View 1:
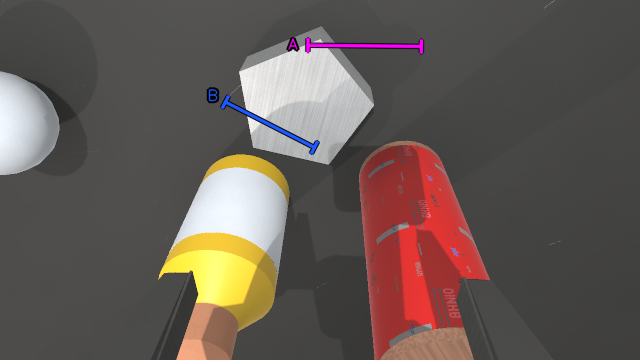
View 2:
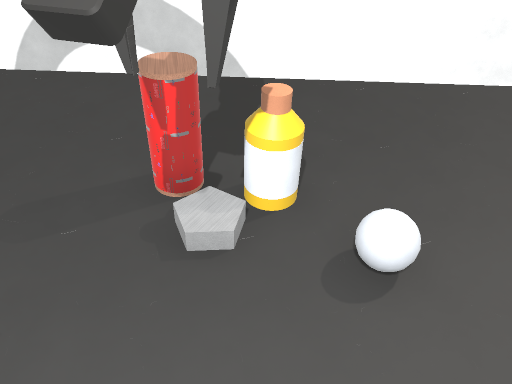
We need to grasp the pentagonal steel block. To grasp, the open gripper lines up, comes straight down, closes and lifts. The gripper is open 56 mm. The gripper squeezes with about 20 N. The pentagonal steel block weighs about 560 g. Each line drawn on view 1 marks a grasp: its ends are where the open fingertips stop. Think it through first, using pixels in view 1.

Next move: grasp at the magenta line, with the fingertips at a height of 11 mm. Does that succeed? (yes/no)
Open fingertips: (307, 45) and (421, 46)
Way in: a finger hits the pentagonal steel block at (306, 44).
Answer: no
